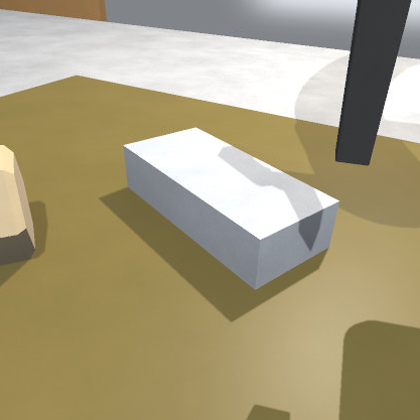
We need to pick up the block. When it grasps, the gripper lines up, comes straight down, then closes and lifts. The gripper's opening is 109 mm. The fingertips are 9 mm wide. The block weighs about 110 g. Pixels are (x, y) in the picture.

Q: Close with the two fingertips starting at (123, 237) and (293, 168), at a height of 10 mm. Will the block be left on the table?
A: No.
